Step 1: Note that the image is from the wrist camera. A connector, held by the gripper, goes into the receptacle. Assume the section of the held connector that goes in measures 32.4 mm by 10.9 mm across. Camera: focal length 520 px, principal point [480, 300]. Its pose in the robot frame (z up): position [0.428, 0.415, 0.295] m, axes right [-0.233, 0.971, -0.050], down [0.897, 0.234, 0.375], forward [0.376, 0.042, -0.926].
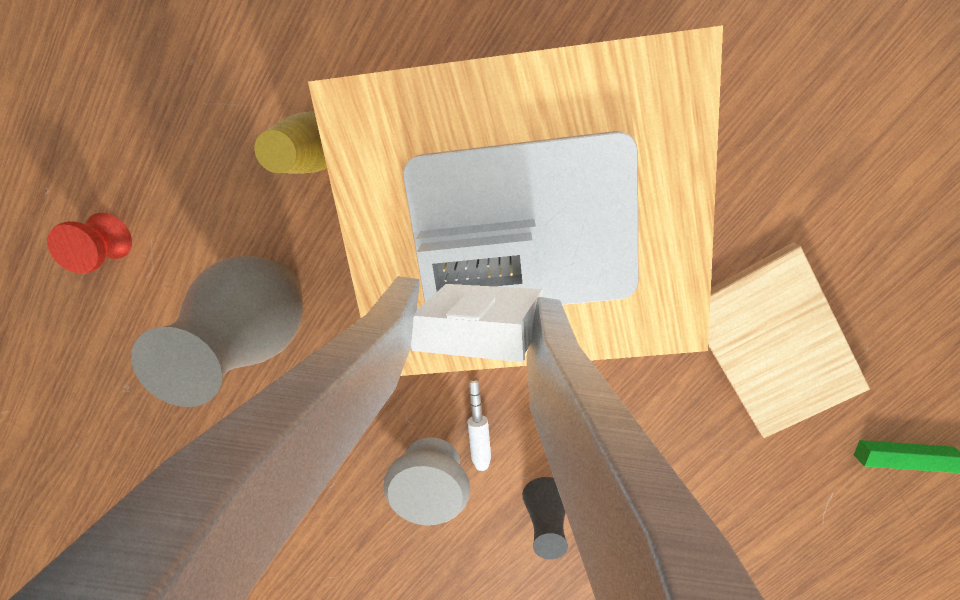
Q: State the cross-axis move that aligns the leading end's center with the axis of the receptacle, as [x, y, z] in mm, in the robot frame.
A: [2.1, -6.6, 0.0]
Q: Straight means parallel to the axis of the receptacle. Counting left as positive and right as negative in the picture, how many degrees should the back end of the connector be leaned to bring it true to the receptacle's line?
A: -17°
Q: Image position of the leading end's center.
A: [494, 301]
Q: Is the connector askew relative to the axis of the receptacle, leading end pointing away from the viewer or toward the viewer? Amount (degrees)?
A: Toward, 3 degrees
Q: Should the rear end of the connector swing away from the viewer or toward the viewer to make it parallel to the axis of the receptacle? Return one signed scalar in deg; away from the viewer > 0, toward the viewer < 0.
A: -3
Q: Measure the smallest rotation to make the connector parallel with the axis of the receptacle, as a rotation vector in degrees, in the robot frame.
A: [-16, -6, 0]
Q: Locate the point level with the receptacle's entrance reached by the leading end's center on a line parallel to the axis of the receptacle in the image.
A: [495, 272]
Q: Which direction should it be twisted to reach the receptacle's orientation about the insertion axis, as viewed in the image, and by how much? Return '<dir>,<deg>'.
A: counterclockwise,3
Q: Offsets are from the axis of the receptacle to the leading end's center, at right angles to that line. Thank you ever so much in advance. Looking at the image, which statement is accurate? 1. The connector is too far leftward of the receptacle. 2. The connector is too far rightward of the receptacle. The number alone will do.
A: 2
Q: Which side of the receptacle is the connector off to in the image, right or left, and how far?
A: Right, 6.8 mm
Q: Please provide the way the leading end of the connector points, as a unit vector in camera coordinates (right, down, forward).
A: [0.34, -0.38, 0.86]
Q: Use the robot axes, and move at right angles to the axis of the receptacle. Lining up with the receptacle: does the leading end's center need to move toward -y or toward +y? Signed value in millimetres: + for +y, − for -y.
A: -6.6
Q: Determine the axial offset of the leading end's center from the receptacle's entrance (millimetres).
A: 28.7 mm
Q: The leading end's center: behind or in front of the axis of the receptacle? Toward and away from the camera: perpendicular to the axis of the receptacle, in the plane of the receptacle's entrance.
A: In front
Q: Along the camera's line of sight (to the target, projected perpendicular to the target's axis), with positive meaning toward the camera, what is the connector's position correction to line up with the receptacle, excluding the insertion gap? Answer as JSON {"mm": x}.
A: {"mm": -1.2}
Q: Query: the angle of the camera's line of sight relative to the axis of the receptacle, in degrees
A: 19 degrees
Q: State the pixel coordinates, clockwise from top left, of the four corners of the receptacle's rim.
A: [432, 263], [519, 254], [522, 283], [436, 292]
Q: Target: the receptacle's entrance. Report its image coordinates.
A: [477, 273]
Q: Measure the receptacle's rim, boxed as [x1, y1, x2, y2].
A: [432, 254, 522, 292]
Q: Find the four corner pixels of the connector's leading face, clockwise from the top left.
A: [446, 283], [542, 288], [543, 320], [449, 313]
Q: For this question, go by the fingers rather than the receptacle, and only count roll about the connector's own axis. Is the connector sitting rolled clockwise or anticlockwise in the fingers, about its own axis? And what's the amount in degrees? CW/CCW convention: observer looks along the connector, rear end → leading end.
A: Anticlockwise, 13 degrees
